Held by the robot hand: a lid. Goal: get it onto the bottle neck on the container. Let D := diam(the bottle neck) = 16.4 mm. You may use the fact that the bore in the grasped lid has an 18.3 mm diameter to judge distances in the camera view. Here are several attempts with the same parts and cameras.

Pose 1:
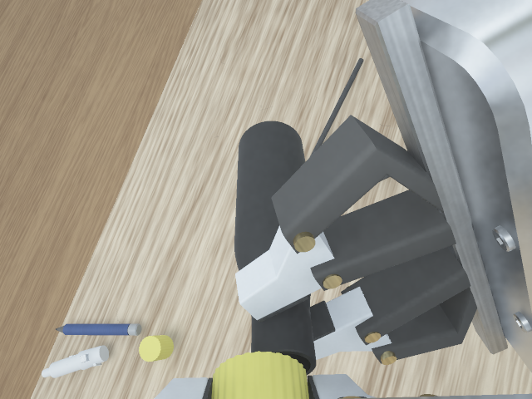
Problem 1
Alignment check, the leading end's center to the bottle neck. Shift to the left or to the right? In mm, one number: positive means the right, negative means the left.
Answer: 6.1
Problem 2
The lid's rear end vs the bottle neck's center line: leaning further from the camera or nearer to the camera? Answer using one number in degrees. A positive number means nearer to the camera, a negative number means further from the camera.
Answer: 4
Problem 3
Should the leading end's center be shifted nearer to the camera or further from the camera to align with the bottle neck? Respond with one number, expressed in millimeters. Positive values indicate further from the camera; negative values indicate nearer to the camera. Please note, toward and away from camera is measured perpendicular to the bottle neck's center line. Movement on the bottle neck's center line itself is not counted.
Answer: -1.0
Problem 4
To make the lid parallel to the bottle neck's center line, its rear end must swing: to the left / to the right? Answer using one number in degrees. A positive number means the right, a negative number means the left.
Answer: -1
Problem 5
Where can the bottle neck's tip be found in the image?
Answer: (283, 366)
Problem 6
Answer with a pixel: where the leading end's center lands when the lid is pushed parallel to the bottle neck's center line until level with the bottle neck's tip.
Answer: (259, 369)

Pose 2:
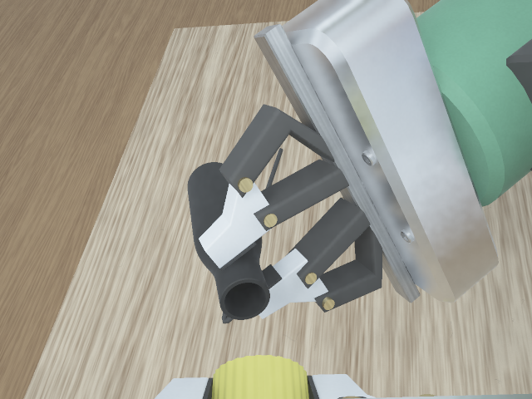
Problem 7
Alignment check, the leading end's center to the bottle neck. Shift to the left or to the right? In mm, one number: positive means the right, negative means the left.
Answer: 1.6
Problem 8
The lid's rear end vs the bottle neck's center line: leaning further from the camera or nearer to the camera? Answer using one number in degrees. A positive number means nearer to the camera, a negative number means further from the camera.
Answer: -15
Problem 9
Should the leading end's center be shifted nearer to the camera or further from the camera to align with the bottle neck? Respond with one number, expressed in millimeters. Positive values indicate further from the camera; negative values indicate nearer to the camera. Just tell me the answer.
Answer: 1.1
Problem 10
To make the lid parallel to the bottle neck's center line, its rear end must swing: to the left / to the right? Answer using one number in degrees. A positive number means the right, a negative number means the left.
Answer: 14
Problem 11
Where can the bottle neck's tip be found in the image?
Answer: (245, 300)
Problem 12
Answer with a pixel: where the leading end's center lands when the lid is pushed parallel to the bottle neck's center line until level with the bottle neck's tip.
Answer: (239, 299)

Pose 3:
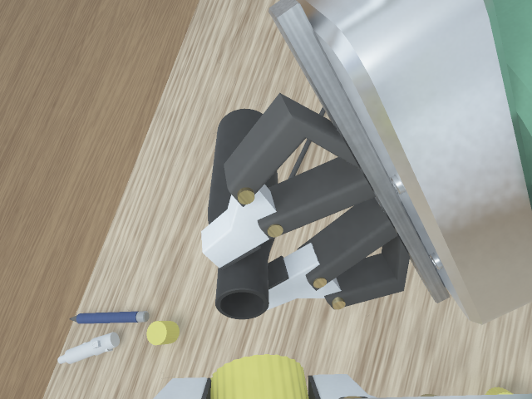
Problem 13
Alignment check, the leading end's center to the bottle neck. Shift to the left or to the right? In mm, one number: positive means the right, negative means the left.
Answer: -4.3
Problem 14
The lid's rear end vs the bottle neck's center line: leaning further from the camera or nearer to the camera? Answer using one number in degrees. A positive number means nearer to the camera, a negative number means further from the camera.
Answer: 0
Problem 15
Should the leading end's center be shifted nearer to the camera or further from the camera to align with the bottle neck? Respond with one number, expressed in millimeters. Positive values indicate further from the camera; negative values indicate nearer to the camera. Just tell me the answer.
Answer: 6.0
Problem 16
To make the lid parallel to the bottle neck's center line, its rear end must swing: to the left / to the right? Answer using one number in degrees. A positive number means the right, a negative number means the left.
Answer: -5
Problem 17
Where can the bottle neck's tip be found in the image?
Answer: (242, 305)
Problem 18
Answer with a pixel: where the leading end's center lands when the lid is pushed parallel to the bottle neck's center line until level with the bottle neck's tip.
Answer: (256, 293)

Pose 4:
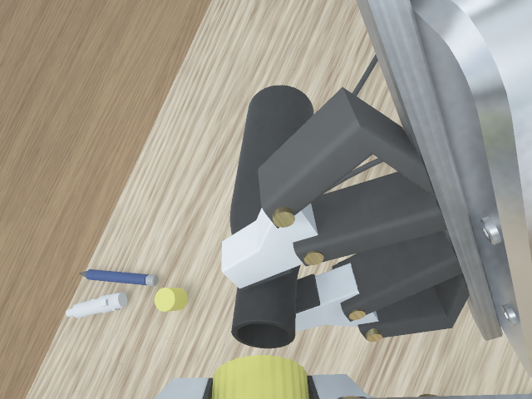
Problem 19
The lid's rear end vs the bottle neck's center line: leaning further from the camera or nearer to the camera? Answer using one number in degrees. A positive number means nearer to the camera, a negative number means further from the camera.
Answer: 6
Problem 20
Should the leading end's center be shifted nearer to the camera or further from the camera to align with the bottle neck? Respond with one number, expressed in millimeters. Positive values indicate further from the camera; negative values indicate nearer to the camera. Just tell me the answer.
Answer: -4.5
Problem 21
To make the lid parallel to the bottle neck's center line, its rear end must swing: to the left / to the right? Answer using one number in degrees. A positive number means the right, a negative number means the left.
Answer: -5
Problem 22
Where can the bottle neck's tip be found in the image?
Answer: (263, 335)
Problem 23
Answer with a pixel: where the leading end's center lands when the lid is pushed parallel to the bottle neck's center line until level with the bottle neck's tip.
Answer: (262, 343)

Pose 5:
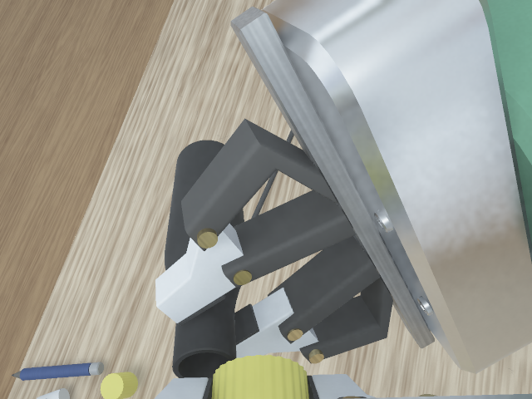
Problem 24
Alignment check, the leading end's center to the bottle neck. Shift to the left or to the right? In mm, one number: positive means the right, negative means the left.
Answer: -13.7
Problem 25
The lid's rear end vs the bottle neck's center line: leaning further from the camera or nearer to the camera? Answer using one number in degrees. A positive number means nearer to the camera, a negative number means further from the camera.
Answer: -5
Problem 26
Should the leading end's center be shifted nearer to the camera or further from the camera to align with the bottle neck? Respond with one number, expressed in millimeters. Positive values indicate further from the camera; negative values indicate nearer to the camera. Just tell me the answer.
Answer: 1.3
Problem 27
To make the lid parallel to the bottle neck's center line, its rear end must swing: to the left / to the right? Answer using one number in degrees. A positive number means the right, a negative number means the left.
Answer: 5
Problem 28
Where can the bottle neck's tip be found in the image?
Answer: (204, 367)
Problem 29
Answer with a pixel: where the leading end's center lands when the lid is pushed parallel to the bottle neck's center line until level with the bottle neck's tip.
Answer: (258, 360)
